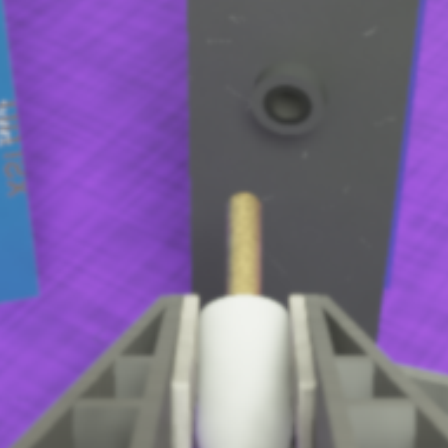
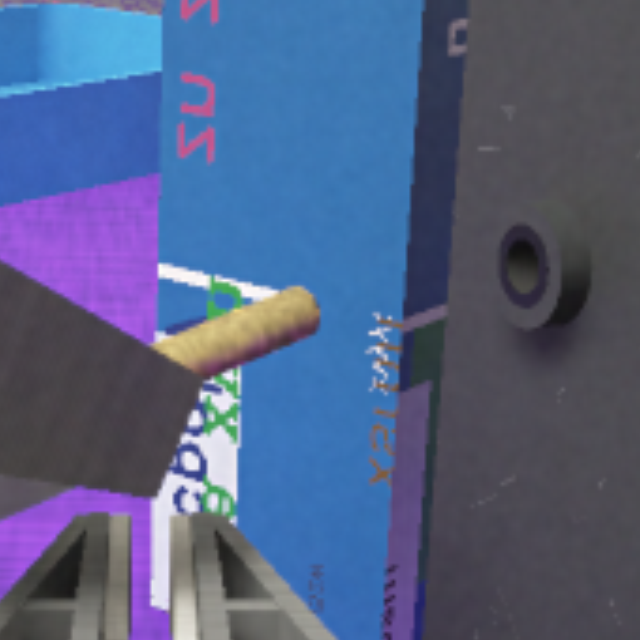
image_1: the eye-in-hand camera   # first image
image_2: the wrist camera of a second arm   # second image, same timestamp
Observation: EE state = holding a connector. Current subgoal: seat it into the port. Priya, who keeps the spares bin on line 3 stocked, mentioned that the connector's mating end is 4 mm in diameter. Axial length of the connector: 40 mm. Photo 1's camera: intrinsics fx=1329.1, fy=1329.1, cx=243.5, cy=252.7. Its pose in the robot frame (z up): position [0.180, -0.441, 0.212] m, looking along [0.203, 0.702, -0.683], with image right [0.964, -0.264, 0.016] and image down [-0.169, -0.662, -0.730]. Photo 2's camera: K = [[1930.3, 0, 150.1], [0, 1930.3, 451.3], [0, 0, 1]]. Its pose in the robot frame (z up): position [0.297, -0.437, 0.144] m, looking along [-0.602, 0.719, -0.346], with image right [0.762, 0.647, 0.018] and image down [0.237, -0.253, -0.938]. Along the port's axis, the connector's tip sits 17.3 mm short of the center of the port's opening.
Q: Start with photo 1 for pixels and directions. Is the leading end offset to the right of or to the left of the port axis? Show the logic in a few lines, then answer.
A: Leading end at (244, 200), port at (287, 105)
Gap along the axis ≈ 17.3 mm
Pushed straight in, it lands at (264, 117)
Its miss has a component of 19.2 px to the left
Scale that way ≈ 7.51 px/mm
Offset = 19.2 / 7.51 = 2.6 mm
=> Left
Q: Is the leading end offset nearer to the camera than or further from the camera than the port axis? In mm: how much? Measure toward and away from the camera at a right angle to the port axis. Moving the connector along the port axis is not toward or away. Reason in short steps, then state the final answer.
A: Photo 1: leading end at (244, 200), port at (287, 105)
Photo 2: leading end at (308, 308), port at (523, 266)
Let g be the gap along the axis, d the offset away from photo 1's camera, and s the offset to the right in photo 1
s ≈ -2.6 mm
In photo 1 it looks 12.6 mm out along the axis: 0.6 g + 0.8 d + 0.01 s = 12.6
In photo 2 it looks 1.4 mm across the axis (down is positive): 0.89 d + 0.45 s = 1.4
Solving: g = 17.2 mm, d = 2.9 mm
=> Further, 2.9 mm
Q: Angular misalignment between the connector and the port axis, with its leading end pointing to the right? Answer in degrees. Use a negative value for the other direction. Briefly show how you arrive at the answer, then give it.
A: Leading end at (244, 200)
30 mm back along its center line: (244, 412)
If it were straight, that would be at (199, 378)
The difference has a component of 51.8 px to the right
At about 9.12 px/mm, that's 51.8 / 9.12 = 5.7 mm
Its tail end leans asin(5.7 / 30) = 11° that way, so its leading end points to the left
=> -11
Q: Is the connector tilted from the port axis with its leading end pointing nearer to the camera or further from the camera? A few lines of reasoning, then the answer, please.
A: If it were straight, the connector would be seen about 42° from end-on
It's seen about 52° from end-on
Its tail end leans 52 - 42 = 10° further from the camera, so its leading end points nearer to the camera
=> Nearer
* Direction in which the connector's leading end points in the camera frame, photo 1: [0.00, -0.81, 0.59]
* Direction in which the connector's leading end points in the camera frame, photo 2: [0.81, -0.36, 0.46]
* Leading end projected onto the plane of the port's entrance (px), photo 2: (498, 286)
